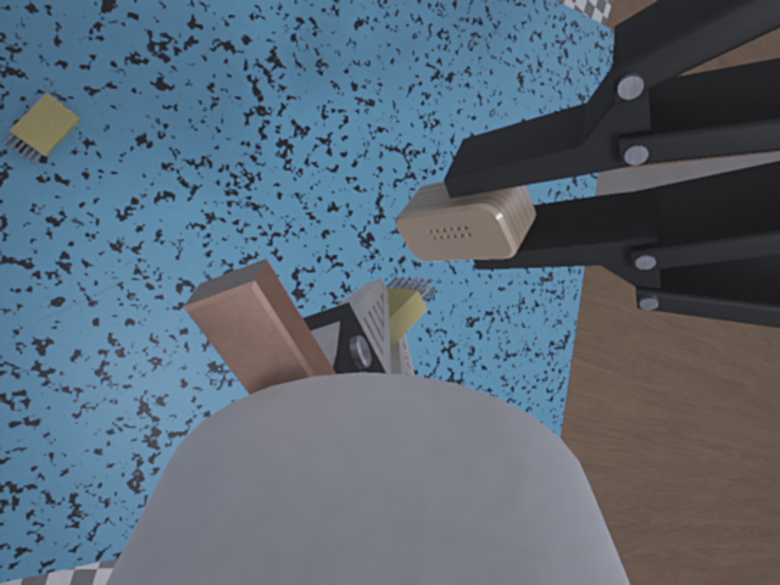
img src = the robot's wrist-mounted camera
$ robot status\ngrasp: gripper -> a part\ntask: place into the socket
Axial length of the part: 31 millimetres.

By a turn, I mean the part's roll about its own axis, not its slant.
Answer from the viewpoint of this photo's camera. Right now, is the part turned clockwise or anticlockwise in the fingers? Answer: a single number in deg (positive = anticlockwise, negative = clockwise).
+3

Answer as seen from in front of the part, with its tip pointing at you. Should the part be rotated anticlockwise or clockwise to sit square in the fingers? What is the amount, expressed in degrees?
Anticlockwise, 3 deg
